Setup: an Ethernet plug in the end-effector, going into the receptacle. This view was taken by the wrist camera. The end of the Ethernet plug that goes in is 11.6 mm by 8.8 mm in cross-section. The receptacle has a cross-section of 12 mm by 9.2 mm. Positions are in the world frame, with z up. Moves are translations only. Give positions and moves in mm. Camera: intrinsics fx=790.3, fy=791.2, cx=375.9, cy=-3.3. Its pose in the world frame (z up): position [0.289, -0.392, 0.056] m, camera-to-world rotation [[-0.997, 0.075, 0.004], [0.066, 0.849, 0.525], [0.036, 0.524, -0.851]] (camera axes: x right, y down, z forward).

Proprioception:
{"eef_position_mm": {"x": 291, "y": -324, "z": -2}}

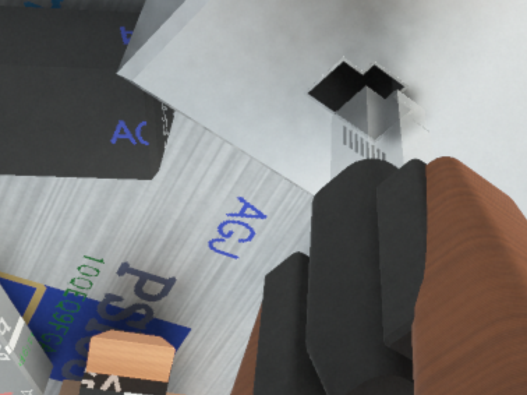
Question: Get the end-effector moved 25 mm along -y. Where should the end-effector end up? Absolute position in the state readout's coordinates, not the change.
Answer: {"x": 291, "y": -349, "z": -2}
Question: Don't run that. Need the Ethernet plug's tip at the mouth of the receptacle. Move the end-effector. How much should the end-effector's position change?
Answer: {"x": 3, "y": -3, "z": -1}
